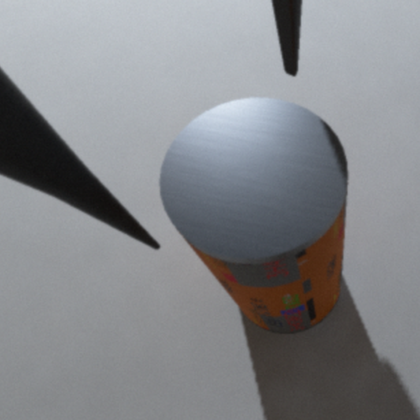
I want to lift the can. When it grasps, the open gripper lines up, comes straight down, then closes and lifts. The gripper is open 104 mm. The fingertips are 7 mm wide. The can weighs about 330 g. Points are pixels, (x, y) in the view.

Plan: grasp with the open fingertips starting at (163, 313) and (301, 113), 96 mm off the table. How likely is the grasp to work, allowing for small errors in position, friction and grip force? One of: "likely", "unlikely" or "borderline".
likely
